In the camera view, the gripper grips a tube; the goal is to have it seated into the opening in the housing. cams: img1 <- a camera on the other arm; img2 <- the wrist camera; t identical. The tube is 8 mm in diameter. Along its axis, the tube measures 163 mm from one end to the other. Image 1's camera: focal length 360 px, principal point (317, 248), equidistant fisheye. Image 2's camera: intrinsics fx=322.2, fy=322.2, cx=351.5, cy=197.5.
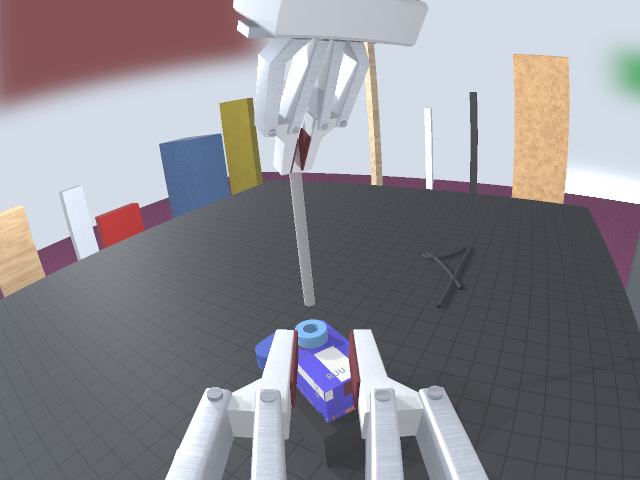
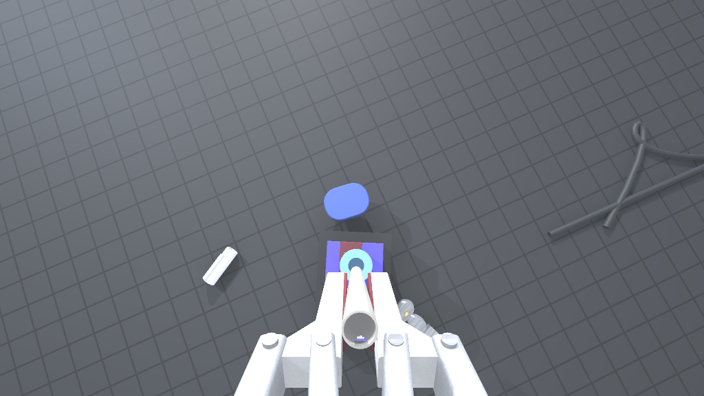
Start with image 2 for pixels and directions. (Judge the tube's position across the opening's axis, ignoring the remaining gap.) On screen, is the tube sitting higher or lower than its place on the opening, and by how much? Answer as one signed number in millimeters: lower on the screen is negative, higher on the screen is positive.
-3 mm
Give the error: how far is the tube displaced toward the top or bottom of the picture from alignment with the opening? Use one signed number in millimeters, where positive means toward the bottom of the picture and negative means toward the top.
+3 mm
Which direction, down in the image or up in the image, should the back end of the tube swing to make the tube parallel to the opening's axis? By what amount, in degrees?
0°
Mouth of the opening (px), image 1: (310, 328)
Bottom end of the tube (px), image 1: (309, 303)
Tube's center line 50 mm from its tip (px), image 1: (302, 243)
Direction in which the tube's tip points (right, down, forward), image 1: [0.09, 0.92, 0.39]
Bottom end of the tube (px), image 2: (356, 272)
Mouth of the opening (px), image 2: (356, 265)
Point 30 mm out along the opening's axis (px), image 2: (356, 267)
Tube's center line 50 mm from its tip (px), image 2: (356, 278)
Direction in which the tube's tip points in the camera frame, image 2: [0.01, 0.15, 0.99]
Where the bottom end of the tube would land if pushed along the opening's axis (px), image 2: (356, 269)
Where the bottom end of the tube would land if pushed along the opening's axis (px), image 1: (312, 330)
